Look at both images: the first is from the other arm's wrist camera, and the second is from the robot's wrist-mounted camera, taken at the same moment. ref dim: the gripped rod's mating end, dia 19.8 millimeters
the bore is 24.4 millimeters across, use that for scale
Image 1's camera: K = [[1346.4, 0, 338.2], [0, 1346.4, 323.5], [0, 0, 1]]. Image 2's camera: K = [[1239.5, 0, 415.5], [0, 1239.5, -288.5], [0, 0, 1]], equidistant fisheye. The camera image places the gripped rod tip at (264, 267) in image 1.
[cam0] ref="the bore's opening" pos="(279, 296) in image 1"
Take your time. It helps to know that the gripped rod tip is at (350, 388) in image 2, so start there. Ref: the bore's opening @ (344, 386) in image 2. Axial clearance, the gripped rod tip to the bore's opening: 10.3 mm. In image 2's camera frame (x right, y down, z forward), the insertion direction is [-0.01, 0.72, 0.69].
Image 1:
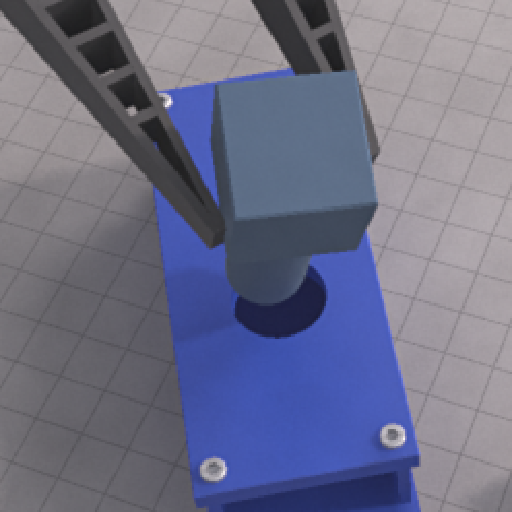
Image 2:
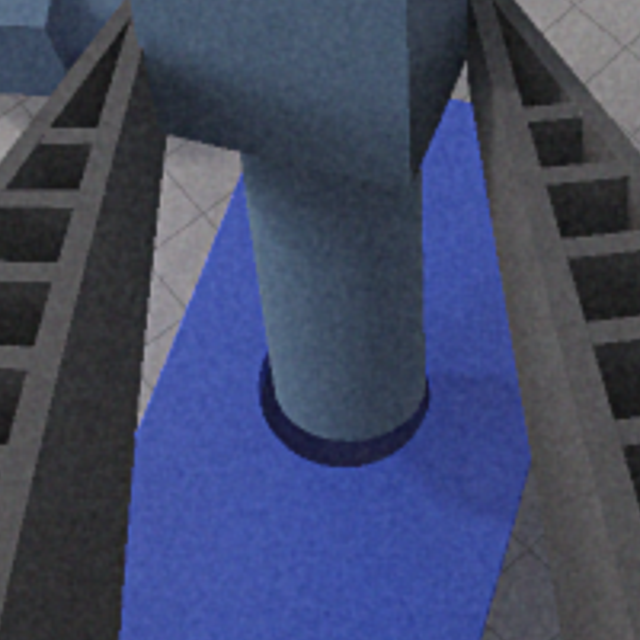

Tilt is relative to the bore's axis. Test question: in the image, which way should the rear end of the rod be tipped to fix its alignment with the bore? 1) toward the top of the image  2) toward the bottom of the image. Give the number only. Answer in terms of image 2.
2
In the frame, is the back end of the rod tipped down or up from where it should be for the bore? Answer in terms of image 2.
up
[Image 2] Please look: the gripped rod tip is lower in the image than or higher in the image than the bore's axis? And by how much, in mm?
3 mm lower
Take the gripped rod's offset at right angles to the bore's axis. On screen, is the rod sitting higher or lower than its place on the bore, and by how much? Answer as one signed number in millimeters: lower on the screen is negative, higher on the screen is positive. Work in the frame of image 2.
-3 mm
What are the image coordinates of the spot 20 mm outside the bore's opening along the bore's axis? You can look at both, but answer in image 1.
(270, 251)
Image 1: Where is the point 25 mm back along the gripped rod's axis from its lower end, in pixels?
(272, 237)
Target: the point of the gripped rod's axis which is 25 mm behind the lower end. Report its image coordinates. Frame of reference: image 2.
(340, 267)
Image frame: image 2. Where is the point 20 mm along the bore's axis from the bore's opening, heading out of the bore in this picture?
(337, 347)
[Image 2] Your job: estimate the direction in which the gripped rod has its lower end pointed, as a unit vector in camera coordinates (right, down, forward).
[0.02, 0.92, 0.38]
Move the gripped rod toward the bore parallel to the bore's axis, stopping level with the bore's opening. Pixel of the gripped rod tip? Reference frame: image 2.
(353, 406)
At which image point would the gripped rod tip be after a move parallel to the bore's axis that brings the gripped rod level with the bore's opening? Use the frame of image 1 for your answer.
(269, 290)
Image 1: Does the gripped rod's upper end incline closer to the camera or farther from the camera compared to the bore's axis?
Closer
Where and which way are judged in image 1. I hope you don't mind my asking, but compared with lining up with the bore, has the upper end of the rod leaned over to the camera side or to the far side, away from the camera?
Camera side
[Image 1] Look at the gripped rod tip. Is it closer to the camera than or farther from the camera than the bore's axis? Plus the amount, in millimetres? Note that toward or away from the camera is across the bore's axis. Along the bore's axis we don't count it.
2 mm farther
